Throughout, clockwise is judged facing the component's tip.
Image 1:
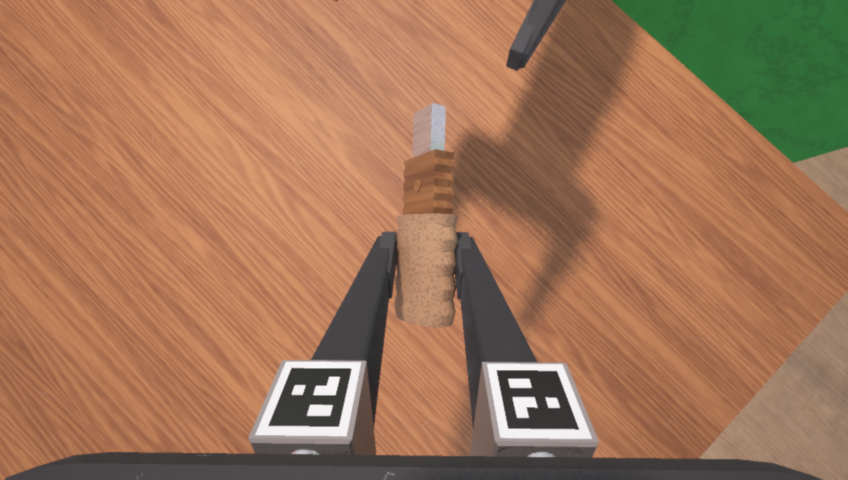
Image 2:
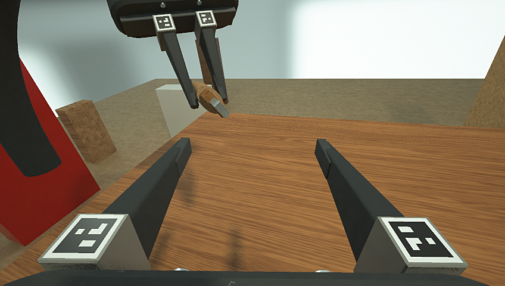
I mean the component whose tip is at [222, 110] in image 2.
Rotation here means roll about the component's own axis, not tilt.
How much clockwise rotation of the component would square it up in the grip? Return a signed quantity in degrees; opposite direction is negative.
31
